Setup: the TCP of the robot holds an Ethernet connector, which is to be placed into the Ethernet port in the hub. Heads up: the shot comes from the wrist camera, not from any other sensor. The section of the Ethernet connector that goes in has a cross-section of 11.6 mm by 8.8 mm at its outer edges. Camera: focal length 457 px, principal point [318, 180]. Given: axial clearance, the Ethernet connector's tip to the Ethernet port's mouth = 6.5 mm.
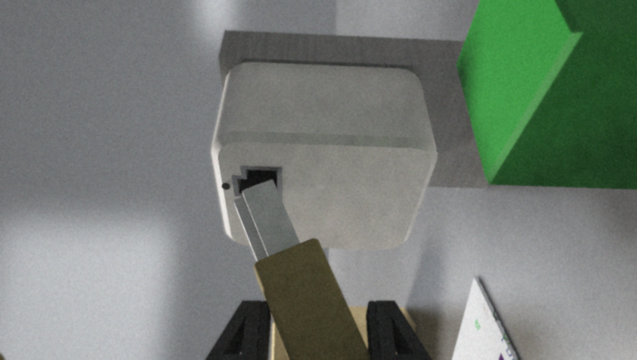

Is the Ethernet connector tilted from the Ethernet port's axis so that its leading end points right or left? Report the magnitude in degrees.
27° left

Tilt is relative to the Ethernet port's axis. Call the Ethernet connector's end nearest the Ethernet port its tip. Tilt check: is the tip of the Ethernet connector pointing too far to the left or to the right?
left

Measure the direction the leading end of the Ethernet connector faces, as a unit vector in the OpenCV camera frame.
[-0.40, -0.86, 0.32]

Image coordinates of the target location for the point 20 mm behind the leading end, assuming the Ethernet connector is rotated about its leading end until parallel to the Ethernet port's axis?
[249, 278]

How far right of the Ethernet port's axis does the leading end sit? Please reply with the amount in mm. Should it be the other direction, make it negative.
-1

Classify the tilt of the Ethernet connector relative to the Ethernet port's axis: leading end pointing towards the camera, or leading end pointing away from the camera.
Towards

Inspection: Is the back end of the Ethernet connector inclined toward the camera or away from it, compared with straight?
The back end is inclined 16° away from the camera.

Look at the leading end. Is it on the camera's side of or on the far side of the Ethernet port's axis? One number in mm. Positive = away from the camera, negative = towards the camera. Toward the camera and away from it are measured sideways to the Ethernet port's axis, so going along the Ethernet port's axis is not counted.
-5

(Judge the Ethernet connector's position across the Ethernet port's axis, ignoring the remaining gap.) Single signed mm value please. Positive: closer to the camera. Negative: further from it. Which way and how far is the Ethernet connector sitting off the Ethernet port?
5

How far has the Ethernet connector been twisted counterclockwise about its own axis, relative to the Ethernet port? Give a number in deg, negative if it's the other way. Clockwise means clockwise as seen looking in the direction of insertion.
3

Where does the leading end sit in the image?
[258, 194]

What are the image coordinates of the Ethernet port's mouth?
[262, 186]

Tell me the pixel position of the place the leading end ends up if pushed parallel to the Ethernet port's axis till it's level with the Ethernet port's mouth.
[261, 171]
